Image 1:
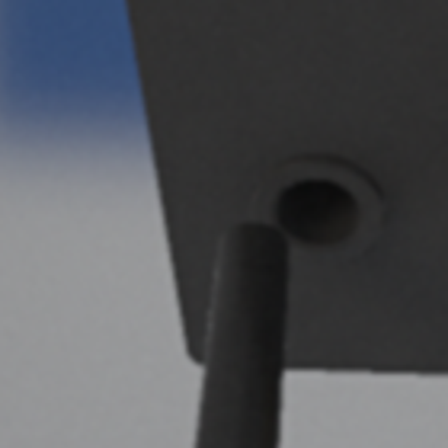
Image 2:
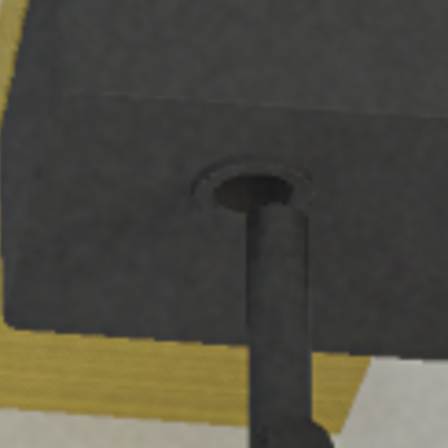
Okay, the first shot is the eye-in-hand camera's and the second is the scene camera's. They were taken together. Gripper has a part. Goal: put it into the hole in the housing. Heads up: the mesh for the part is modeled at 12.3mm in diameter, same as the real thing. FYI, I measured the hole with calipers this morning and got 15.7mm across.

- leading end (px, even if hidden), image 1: (254, 245)
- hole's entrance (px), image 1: (318, 216)
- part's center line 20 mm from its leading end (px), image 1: (247, 333)
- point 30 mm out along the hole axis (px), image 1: (300, 335)
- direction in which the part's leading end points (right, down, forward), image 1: [-0.03, -0.68, 0.73]
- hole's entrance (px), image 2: (253, 197)
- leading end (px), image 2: (277, 216)
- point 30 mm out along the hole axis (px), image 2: (266, 322)
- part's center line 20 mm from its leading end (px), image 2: (278, 304)
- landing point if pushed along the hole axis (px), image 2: (272, 171)
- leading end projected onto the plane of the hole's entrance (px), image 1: (263, 206)

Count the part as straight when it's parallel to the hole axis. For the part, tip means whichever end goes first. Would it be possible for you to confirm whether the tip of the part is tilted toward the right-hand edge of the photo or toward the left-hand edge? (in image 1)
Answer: It is tilted toward the left-hand edge.

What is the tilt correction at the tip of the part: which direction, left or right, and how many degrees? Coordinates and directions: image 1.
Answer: Right, 5.0°
